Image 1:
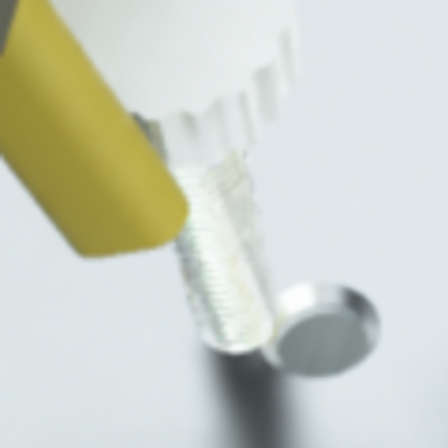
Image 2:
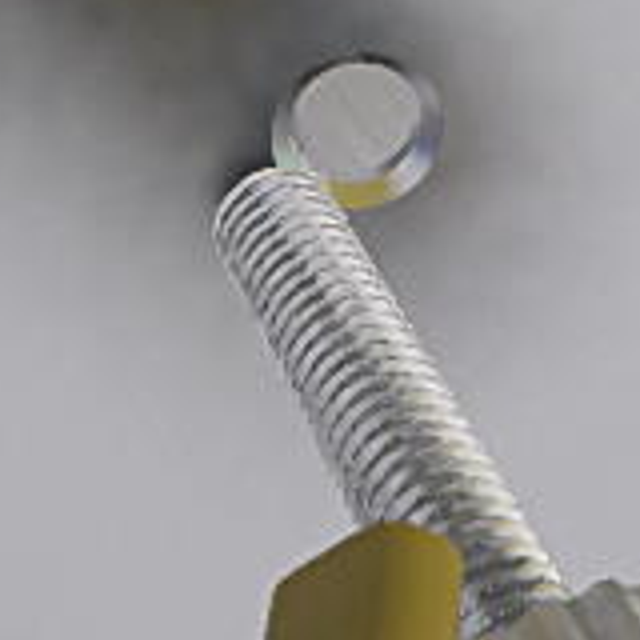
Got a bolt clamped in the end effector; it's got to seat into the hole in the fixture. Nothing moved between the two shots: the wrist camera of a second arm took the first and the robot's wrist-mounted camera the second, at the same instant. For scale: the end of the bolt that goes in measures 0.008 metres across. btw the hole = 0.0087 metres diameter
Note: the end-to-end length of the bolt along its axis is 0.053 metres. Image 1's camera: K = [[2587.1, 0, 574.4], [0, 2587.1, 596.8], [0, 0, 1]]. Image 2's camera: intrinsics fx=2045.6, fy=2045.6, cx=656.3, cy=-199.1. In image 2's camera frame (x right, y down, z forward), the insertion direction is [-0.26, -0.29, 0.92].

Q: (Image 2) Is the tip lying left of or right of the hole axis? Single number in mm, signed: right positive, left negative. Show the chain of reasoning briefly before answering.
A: Tip at x=270, y=215, hole at x=358, y=131
Gap along the axis ≈ 1.0 mm
Pushed straight in, it lands at x=269, y=208
Its miss has a component of 103.4 px left
Scale that way ≈ 15.6 px/mm
Offset = 103.4 / 15.6 = 6.6 mm
Answer: -6.6
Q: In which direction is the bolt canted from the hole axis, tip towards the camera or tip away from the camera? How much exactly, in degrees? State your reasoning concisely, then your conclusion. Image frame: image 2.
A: Tip at x=270, y=215
30 mm back along its center line: x=441, y=524
If it were straight, that would be at x=318, y=492
The difference has a component of 75.7 px away from the camera
At about 16.06 px/mm, that's 75.7 / 16.06 = 4.7 mm
Its back end leans asin(4.7 / 30) = 9° that way, so its tip points towards the camera
Answer: towards, 9°
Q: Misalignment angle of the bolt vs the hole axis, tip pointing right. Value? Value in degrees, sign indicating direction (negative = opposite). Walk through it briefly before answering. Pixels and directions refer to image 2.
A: Tip at x=270, y=215
30 mm back along its center line: x=441, y=524
If it were straight, that would be at x=318, y=492
The difference has a component of 113.2 px right
At about 19.56 px/mm, that's 113.2 / 19.56 = 5.8 mm
Its back end leans asin(5.8 / 30) = 11° that way, so its tip points left
Answer: -11
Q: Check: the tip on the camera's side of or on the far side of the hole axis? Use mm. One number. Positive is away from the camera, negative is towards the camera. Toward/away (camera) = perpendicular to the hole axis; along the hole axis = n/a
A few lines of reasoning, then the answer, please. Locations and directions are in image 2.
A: Image 2: tip at x=270, y=215, hole at x=358, y=131
Image 1: tip at x=236, y=314, hole at x=319, y=330
Let g be the gap along the axis, d the offset away from image 2's camera, and s the offset to the right in image 2
s ≈ -6.6 mm
In image 2 it looks 3.6 mm out along the axis: 0.45 g + 0.89 d + 0.05 s = 3.6
In image 1 it looks 2.7 mm out along the axis: 0.63 g - 0.49 d - 0.6 s = 2.7
Solving: g = 1.0 mm, d = 3.9 mm
Answer: +3.9
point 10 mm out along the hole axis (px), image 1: x=306, y=259
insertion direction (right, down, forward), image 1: [0.03, 0.54, 0.84]
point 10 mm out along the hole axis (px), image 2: x=378, y=203
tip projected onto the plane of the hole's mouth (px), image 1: x=238, y=321
